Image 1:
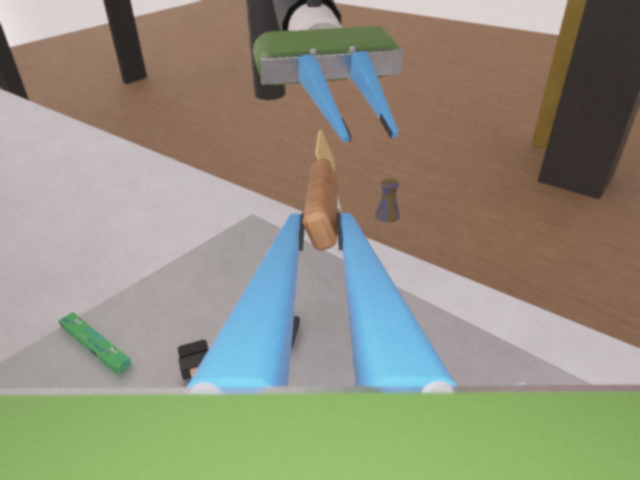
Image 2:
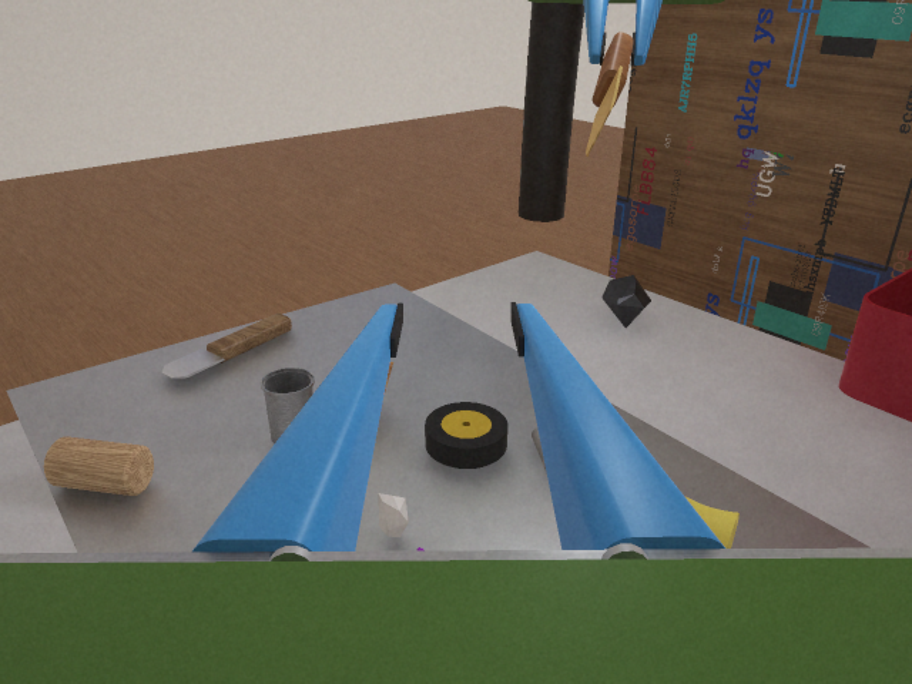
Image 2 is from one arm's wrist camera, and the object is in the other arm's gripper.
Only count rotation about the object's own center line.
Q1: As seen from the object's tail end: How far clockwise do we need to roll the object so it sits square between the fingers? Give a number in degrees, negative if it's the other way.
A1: +21.8
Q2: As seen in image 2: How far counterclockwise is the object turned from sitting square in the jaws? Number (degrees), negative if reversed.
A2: -21.8
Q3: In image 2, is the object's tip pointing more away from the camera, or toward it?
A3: Toward
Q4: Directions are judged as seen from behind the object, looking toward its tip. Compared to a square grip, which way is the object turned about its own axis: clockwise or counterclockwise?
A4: Counterclockwise
